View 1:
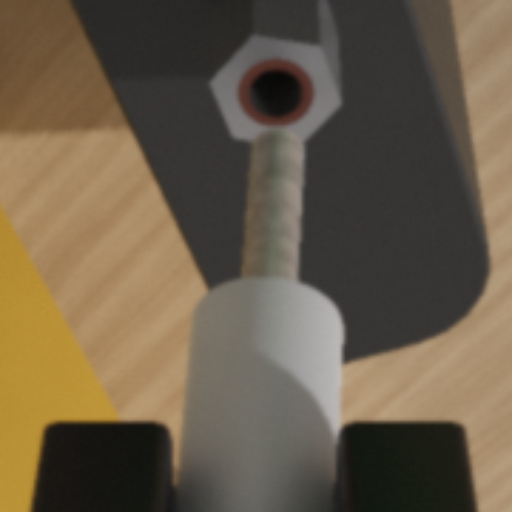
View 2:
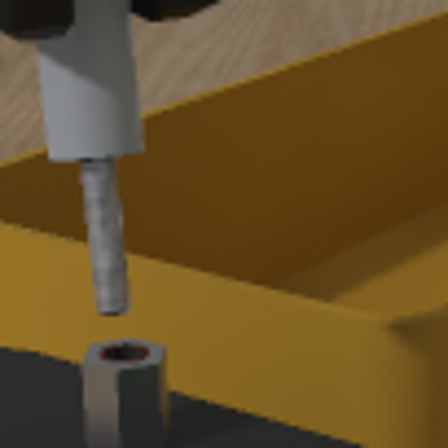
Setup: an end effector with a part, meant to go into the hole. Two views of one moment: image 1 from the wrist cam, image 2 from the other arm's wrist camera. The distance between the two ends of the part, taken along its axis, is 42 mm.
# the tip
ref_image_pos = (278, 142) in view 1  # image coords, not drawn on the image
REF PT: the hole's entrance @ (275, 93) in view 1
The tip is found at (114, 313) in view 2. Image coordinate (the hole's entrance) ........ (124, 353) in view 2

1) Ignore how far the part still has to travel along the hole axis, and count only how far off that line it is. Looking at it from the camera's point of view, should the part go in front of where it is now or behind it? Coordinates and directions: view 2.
front

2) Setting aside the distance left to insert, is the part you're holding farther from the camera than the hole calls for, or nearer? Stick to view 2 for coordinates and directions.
Farther

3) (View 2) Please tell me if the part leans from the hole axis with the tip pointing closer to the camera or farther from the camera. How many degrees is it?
11.8° closer

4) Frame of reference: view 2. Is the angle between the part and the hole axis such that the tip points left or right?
Right

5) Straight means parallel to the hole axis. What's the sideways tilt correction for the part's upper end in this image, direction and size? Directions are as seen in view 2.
Right, 3.2°
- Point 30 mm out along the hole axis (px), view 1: (278, 341)
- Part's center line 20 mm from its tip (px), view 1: (265, 349)
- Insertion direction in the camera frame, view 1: [0.00, -0.73, 0.69]
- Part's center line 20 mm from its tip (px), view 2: (94, 135)
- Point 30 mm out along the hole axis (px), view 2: (110, 93)
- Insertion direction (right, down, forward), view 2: [0.00, 0.88, 0.48]
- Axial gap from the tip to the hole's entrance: 4.4 mm
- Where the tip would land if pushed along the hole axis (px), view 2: (116, 349)
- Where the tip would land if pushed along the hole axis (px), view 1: (277, 111)
